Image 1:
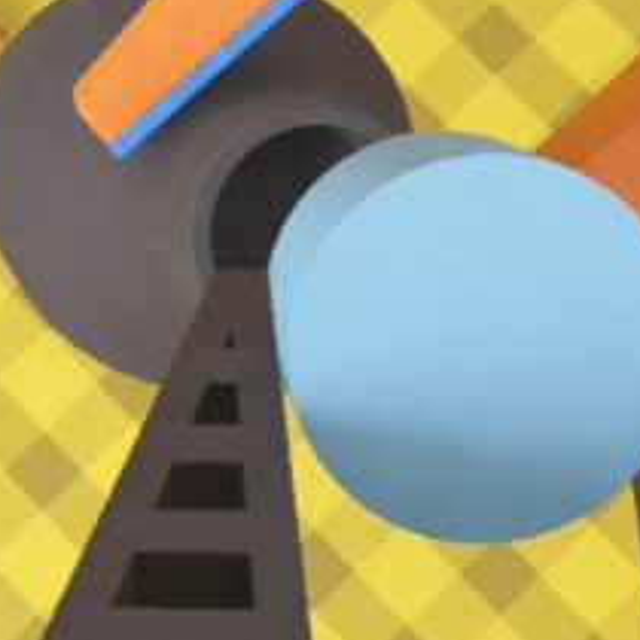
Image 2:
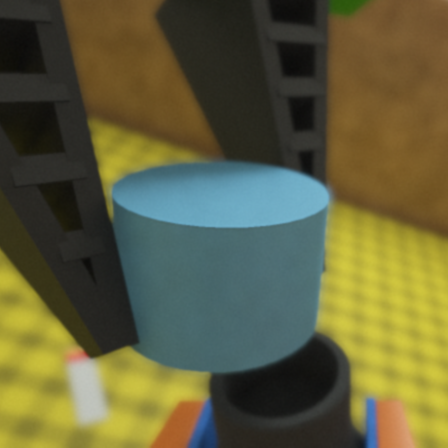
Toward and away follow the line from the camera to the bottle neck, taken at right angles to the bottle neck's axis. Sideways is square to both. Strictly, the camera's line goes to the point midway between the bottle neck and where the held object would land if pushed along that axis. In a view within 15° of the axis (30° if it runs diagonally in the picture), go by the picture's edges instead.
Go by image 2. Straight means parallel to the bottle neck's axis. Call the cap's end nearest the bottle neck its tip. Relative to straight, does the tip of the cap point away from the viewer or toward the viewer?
toward
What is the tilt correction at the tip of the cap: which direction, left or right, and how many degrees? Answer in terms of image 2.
Right, 8°
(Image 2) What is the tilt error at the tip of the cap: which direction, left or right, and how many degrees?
Left, 8°
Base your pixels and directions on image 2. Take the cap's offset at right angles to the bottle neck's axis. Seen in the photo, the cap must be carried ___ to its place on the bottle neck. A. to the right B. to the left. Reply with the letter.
A
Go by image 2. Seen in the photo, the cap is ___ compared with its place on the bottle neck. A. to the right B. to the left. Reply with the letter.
B
